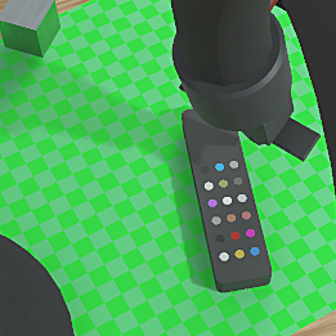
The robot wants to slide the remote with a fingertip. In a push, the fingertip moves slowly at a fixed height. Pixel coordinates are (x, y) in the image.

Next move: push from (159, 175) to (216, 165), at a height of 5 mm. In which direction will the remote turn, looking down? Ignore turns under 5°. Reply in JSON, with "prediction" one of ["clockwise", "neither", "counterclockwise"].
{"prediction": "clockwise"}
